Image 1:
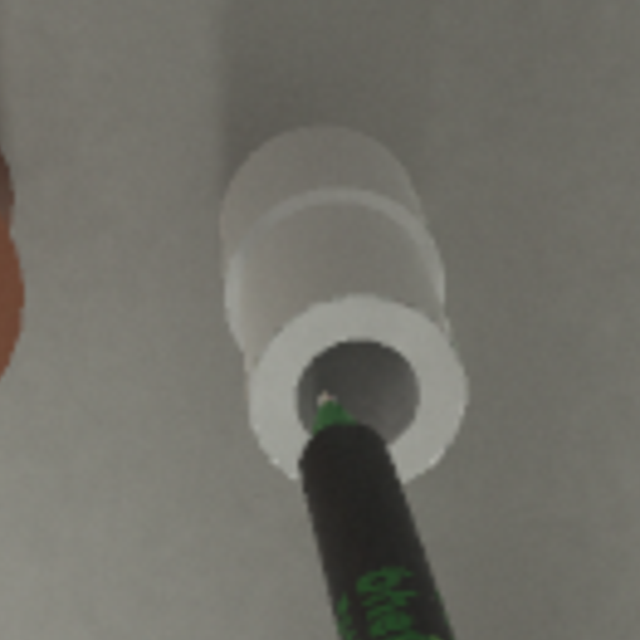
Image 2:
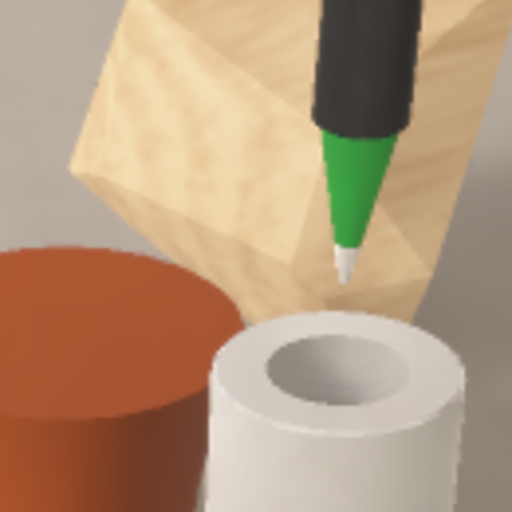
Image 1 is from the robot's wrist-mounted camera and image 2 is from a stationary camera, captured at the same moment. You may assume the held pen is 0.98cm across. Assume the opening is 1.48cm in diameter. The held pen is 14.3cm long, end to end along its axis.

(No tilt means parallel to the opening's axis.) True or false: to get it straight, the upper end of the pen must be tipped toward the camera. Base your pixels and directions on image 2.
False

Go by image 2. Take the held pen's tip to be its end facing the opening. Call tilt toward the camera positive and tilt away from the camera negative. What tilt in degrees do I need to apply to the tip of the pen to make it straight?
+2°

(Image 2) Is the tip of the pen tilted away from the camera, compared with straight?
Yes

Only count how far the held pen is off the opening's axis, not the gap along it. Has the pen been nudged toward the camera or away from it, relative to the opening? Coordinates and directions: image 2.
Away from it

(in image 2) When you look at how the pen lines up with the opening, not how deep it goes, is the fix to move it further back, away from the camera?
No
